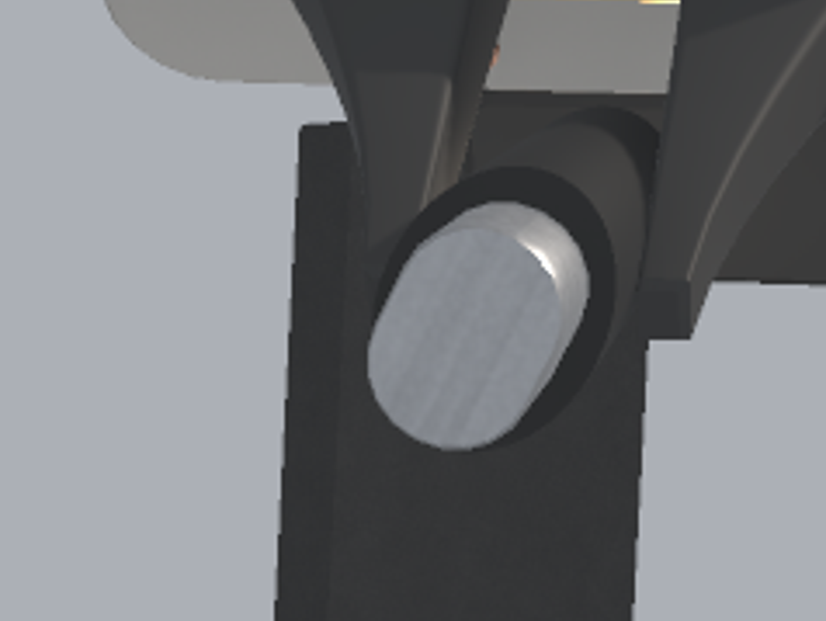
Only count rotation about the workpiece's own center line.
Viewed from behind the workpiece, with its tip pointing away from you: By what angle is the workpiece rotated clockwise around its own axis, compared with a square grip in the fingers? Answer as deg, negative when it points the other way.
-26

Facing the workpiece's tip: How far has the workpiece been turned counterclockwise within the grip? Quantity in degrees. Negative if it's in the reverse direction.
-26

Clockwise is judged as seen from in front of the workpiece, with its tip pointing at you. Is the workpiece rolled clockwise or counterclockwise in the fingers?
clockwise
